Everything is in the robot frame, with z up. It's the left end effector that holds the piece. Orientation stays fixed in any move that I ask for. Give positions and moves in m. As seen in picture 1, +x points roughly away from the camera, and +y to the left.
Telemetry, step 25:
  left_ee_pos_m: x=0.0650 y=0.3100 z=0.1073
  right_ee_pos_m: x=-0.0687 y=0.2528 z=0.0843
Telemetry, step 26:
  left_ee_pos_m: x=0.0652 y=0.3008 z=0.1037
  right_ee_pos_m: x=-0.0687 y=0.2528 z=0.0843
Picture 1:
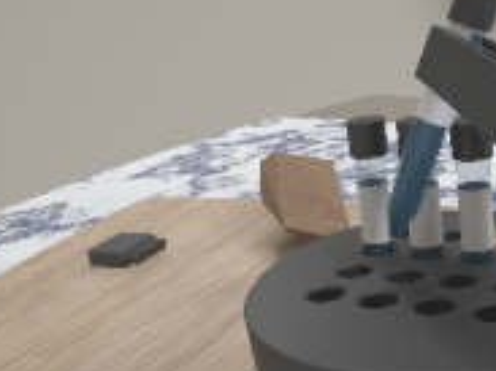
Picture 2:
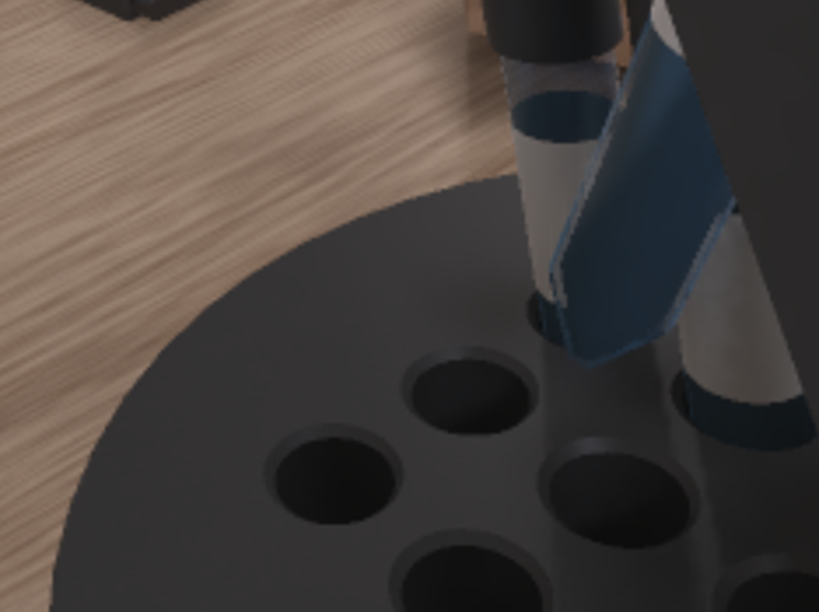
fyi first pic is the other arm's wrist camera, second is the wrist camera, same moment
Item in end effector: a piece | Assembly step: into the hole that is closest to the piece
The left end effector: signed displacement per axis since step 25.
x=0.0002 y=-0.0092 z=-0.0036
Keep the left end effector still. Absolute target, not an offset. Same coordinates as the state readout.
x=0.0652 y=0.3008 z=0.1037
